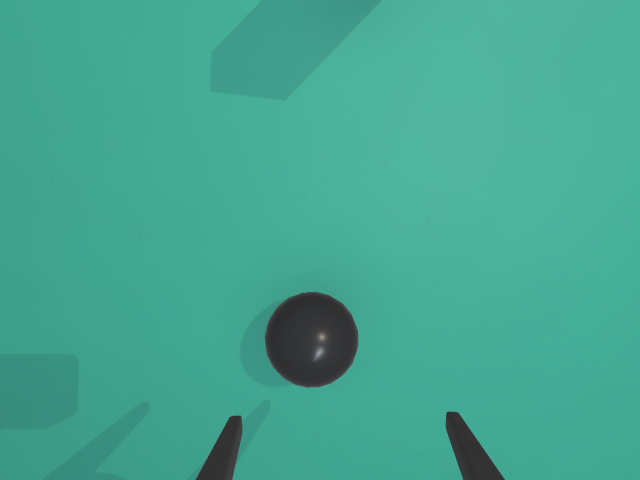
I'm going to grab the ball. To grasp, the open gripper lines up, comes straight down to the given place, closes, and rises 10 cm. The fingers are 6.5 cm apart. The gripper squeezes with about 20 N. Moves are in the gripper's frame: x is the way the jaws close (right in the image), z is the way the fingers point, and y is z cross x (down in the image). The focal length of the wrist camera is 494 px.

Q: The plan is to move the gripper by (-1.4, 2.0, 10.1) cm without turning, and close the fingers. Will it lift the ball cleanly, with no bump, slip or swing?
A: Yes.

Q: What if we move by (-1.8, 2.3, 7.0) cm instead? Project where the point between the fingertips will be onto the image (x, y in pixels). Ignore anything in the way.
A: (300, 364)

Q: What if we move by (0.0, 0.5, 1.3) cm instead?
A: (342, 408)

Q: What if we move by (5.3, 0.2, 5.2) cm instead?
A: (465, 341)

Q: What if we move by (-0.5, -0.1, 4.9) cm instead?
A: (325, 340)

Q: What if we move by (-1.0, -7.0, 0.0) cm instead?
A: (304, 210)
